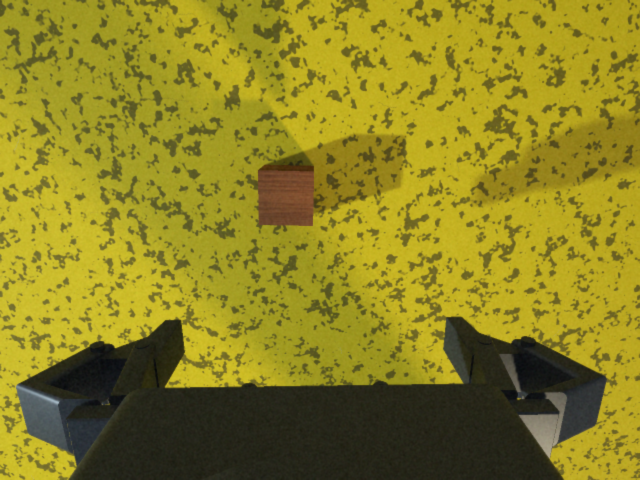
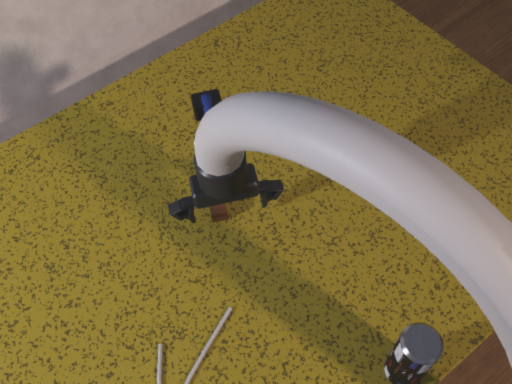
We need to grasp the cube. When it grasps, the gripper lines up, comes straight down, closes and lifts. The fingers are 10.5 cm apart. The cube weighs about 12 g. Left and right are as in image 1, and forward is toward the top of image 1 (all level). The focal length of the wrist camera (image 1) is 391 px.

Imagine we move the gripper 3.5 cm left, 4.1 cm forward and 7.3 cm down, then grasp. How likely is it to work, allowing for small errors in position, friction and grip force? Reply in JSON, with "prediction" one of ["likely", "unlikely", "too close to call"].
{"prediction": "likely"}

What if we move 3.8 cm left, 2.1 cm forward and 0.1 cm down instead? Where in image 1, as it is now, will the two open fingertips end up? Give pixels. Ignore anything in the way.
(78, 286) and (350, 283)

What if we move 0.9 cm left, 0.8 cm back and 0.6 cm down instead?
(169, 346) and (418, 343)

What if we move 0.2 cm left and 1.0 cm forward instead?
(174, 313) and (441, 310)

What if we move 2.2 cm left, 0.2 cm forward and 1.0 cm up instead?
(114, 346) and (394, 342)

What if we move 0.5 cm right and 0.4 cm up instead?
(192, 342) and (460, 339)
